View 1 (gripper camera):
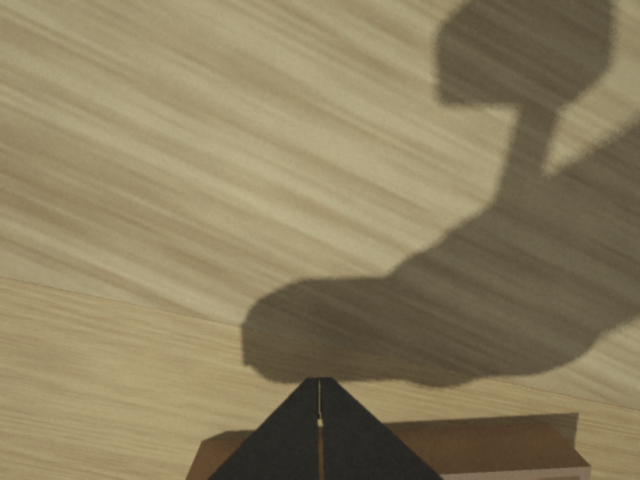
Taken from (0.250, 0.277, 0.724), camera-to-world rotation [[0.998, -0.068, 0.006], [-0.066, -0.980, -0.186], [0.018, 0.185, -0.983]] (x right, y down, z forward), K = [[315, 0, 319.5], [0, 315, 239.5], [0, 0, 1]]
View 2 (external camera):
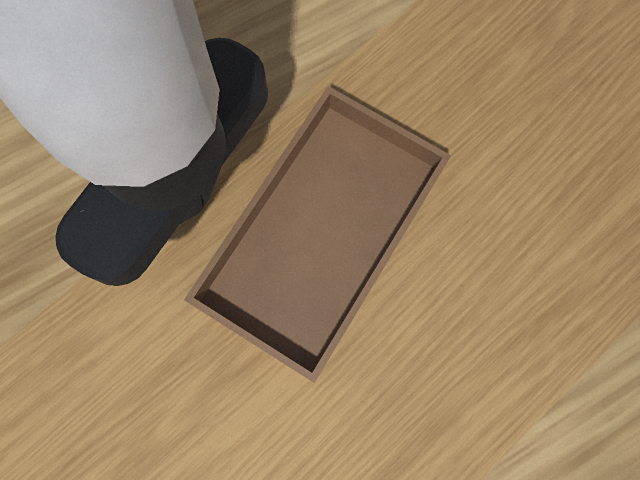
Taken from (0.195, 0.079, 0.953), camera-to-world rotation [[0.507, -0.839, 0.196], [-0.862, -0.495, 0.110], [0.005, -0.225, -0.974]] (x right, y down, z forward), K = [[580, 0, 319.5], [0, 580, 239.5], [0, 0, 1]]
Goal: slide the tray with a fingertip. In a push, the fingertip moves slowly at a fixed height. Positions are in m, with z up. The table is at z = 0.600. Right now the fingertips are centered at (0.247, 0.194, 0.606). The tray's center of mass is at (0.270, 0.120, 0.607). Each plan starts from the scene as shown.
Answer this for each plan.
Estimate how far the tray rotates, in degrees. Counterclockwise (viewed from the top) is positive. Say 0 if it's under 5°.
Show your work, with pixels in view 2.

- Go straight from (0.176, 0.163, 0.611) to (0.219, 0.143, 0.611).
Center of mass: (321, 231)
Path: (176, 327) to (244, 282)
The line of the push goes through the center of mass.
That leaves almost no lever to turn it.
Answer: 0

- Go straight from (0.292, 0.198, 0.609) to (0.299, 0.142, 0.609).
Center of mass: (321, 231)
Path: (232, 140) to (315, 174)
Looking along the push, its line passes 0.032 m left of the center of mass.
Pushing on the left turns it clockwise.
Answer: -13

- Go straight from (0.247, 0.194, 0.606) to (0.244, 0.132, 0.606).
Center of mass: (321, 231)
Path: (199, 204) to (282, 257)
Looking along the push, its line passes 0.026 m right of the center of mass.
Pushing on the right turns it counterclockwise.
Answer: 14

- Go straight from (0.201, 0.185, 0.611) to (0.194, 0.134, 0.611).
Center of mass: (321, 231)
Path: (168, 271) to (234, 326)
Looking along the push, its line passes 0.077 m right of the center of mass.
Pushing on the right turns it counterclockwise.
Answer: 18

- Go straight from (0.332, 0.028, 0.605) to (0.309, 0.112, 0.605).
Center of mass: (321, 231)
Path: (498, 221) to (363, 186)
Looking along the push, its line passes 0.036 m right of the center of mass.
Pushing on the right turns it counterclockwise.
Answer: 19
